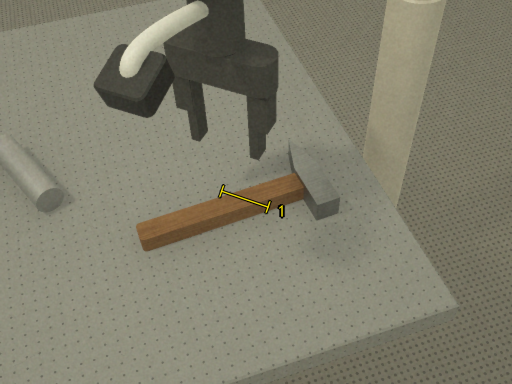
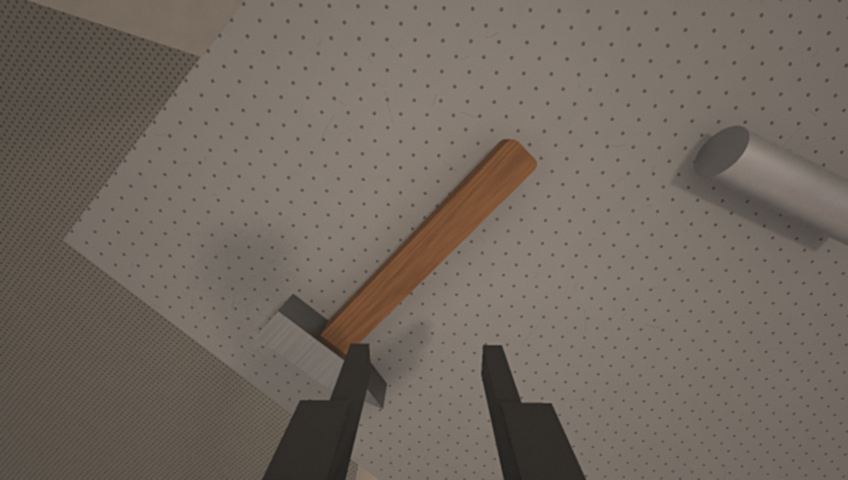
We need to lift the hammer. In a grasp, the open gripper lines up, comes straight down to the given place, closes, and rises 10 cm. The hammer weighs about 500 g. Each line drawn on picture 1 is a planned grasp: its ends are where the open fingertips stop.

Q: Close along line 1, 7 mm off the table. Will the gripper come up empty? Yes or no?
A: Yes

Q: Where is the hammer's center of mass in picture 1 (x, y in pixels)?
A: (302, 185)
